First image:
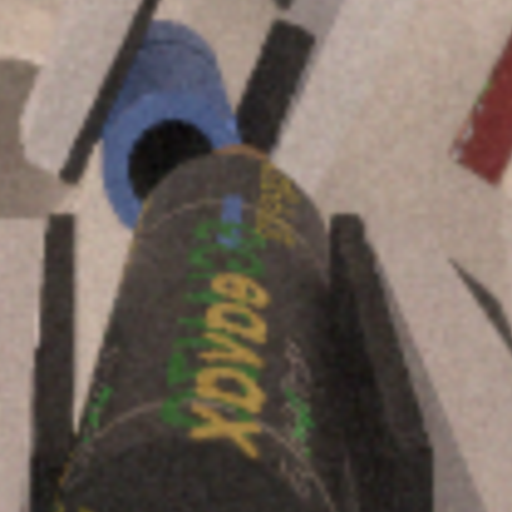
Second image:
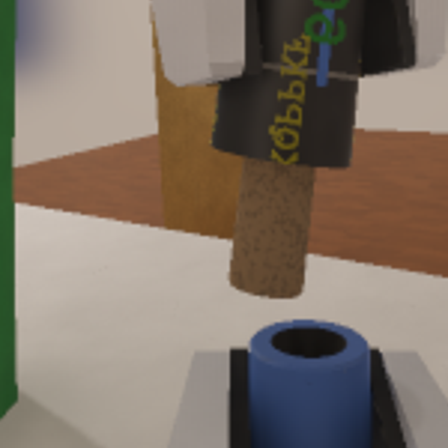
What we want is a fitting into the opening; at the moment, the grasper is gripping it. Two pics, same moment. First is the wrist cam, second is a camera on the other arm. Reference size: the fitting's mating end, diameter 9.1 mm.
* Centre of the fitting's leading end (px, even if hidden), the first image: (240, 194)
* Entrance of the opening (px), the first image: (173, 168)
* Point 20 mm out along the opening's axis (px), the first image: (185, 256)
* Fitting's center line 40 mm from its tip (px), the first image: (212, 431)
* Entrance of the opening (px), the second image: (308, 341)
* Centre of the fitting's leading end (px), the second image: (265, 287)
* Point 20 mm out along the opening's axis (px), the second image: (306, 169)
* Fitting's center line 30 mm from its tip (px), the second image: (293, 34)
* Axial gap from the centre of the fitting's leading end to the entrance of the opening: 7.1 mm
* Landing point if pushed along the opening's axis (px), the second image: (265, 352)
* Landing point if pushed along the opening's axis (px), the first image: (233, 166)

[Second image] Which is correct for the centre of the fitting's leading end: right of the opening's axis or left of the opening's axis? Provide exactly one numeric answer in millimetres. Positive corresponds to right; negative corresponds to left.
-5.2

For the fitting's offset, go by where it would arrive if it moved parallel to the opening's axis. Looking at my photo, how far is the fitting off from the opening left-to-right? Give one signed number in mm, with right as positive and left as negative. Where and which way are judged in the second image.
-5.2 mm

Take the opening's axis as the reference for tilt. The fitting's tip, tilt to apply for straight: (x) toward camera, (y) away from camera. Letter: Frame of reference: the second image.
y

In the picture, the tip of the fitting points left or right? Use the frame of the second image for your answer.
left

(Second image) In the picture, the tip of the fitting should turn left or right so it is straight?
right

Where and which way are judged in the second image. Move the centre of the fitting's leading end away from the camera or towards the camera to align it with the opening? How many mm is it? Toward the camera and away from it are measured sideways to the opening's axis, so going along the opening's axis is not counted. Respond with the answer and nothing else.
Away, 3.3 mm

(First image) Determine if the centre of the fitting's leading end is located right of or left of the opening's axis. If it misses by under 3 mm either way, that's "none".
Right
